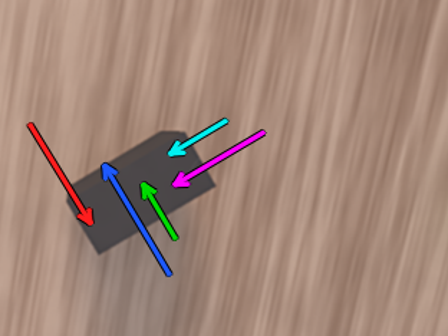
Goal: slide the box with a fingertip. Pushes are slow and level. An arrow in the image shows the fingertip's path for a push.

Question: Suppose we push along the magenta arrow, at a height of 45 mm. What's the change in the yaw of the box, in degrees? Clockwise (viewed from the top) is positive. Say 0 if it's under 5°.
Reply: 17
